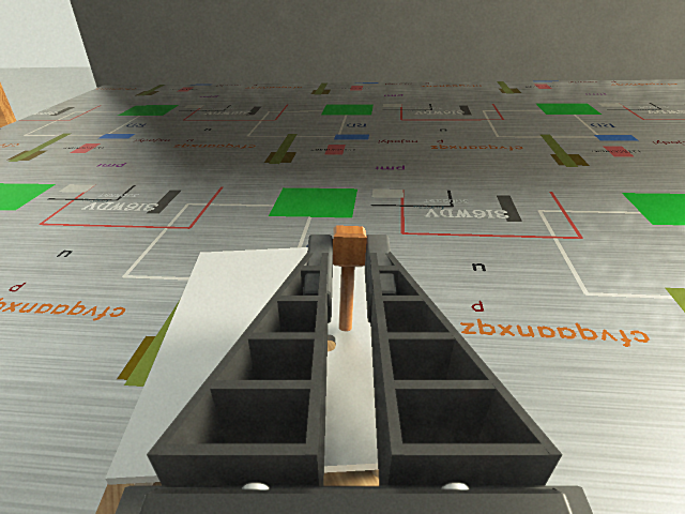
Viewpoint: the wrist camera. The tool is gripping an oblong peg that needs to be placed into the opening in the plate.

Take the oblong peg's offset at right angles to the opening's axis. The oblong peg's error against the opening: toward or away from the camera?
Away

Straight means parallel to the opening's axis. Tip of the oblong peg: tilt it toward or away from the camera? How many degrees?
Away, 13°

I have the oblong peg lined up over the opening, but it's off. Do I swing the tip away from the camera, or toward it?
Away from the camera.

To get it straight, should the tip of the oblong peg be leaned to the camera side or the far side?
Lean it 13° to the far side.

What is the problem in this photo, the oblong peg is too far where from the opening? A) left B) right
B

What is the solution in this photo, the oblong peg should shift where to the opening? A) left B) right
A

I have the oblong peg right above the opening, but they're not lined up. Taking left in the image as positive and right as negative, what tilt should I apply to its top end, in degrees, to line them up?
5°

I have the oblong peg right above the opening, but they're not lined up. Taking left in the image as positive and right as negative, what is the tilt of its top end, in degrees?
-5°
